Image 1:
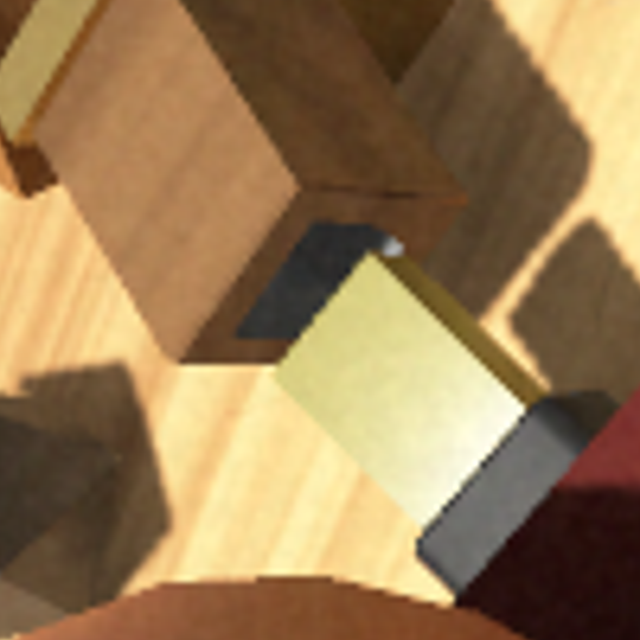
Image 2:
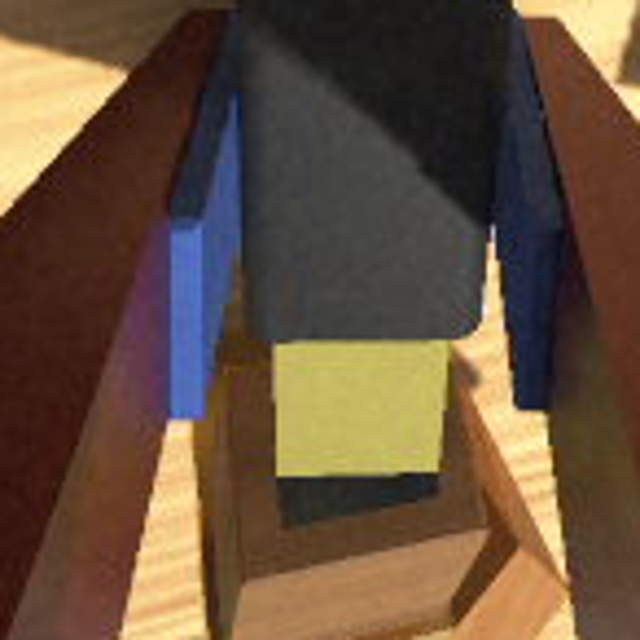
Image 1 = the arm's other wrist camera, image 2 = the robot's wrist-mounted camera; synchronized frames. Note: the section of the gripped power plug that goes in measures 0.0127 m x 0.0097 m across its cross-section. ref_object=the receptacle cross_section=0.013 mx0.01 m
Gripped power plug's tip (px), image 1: (351, 312)
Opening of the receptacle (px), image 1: (324, 283)
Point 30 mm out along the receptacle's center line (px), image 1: (515, 584)
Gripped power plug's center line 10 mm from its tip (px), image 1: (440, 401)
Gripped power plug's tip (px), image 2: (359, 420)
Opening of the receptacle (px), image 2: (353, 448)
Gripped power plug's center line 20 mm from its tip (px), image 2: (366, 252)
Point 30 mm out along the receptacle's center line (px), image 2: (407, 287)
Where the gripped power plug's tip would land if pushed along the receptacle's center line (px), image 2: (355, 432)
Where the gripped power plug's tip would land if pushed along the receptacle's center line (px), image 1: (334, 286)
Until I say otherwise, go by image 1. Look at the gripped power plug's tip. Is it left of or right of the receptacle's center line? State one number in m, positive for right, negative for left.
0.0005
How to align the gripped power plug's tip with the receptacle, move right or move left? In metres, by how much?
0.0005 m left
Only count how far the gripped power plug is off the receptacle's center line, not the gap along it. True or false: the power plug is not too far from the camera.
False
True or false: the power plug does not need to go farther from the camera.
True
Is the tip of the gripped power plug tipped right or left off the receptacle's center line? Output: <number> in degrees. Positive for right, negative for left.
-12.3
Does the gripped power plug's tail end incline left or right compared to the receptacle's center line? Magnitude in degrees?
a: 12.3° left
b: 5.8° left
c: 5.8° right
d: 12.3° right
d
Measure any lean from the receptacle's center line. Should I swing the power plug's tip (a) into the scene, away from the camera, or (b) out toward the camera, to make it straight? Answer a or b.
a
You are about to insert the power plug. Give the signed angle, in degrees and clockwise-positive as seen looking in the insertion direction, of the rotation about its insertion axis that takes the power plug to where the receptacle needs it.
-11.9°
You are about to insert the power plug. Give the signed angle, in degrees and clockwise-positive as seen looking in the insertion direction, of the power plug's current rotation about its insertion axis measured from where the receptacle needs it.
+11.9°
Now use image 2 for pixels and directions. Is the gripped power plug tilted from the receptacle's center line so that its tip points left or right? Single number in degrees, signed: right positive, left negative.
9.9
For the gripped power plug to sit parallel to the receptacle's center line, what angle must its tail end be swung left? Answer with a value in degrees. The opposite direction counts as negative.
-9.9
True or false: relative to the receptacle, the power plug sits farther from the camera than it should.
True
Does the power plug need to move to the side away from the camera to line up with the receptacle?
No
